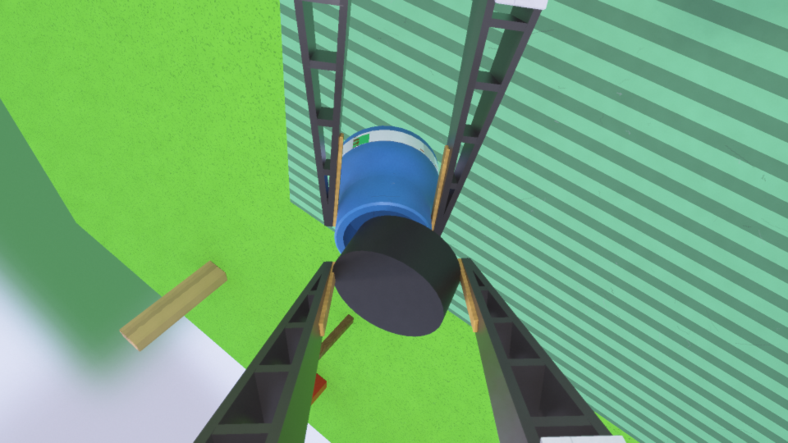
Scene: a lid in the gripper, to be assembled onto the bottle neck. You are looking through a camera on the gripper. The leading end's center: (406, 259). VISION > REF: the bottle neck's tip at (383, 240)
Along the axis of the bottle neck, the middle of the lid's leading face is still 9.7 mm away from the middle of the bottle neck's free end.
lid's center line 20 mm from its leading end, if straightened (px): (407, 297)
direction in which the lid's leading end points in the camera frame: [0.41, -0.63, 0.67]
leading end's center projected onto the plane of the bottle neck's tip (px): (406, 243)
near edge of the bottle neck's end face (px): (382, 204)
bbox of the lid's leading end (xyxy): [356, 215, 460, 298]
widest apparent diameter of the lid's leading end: 114 px
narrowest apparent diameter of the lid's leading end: 71 px
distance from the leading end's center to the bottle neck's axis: 0.0100 m
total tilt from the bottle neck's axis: 24°
